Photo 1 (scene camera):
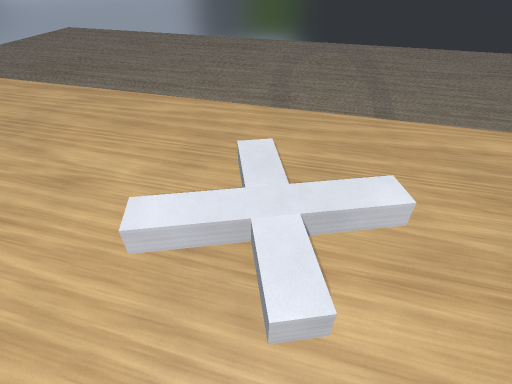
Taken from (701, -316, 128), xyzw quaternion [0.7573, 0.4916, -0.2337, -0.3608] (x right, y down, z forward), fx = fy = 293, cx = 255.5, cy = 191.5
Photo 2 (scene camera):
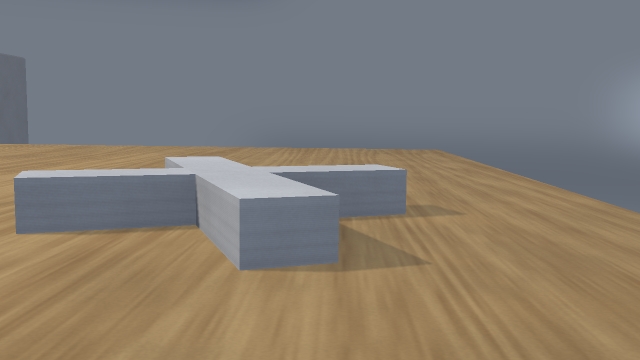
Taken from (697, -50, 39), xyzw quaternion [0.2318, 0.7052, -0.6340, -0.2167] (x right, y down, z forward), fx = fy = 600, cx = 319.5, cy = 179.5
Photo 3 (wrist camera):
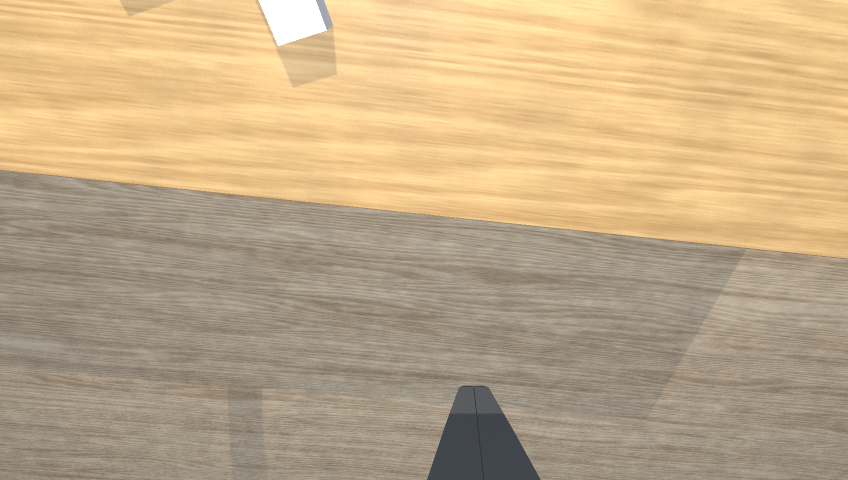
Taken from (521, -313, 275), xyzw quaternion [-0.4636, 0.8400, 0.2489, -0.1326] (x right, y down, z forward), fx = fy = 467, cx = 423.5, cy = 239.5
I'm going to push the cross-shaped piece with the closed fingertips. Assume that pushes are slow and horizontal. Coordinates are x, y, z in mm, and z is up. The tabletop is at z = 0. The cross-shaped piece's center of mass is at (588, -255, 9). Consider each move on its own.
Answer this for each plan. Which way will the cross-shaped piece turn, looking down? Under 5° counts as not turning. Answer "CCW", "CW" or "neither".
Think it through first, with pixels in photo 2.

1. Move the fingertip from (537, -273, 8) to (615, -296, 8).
Center of mass: (225, 193)
Path: (306, 184) to (119, 190)
Looking along the push, its line passes 31 mm right of the center of mass.
Pushing on the right turns it counterclockwise.
Answer: CCW

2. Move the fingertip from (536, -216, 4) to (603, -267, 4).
Center of mass: (225, 193)
Path: (395, 208) to (177, 205)
The line of the push goes through the center of mass.
That leaves almost no lever to turn it.
Answer: neither

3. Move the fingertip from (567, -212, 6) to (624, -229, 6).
Center of mass: (225, 193)
Path: (337, 212) to (162, 221)
Looking along the push, its line passes 35 mm left of the center of mass.
Pushing on the left turns it clockwise.
Answer: CW

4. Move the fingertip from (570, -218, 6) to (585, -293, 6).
Center of mass: (225, 193)
Path: (320, 210) to (190, 190)
Looking along the push, its line passes 10 mm right of the center of mass.
Pushing on the right turns it counterclockwise.
Answer: CCW

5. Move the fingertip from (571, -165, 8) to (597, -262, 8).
Center of mass: (225, 193)
Path: (430, 228) to (196, 196)
Looking along the push, its line passes 7 mm left of the center of mass.
Pushing on the left turns it clockwise.
Answer: CW
